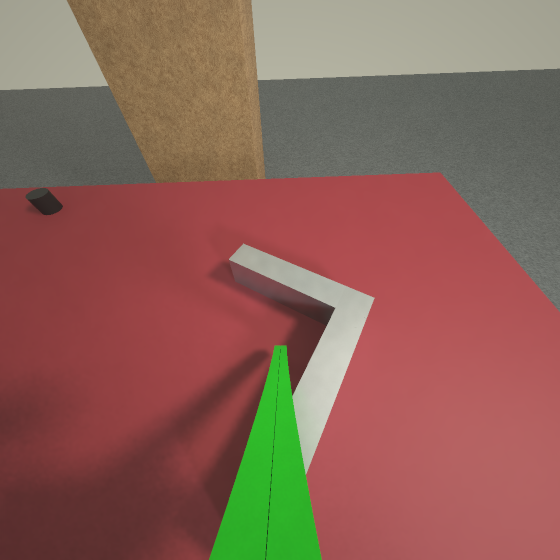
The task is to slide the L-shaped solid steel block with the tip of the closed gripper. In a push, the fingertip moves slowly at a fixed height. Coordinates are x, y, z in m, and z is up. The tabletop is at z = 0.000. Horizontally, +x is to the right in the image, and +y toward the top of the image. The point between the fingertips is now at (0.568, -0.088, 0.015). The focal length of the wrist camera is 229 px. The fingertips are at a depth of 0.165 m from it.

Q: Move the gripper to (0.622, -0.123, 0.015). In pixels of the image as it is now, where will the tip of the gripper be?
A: (367, 403)

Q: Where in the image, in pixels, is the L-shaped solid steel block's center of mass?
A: (300, 345)

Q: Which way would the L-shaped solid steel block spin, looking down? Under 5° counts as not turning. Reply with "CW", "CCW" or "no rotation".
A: CCW

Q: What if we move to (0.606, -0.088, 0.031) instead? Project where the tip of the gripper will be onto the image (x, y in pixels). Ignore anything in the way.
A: (338, 339)

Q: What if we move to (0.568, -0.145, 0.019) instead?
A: (280, 447)
